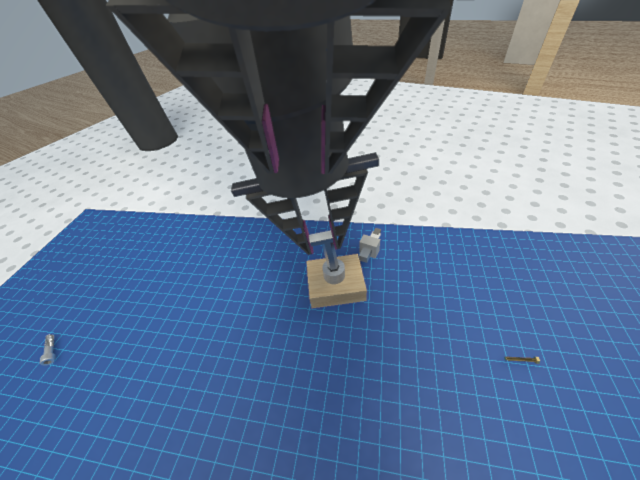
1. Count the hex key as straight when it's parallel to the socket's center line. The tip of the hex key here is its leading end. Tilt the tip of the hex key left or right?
Left

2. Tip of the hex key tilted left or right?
Right
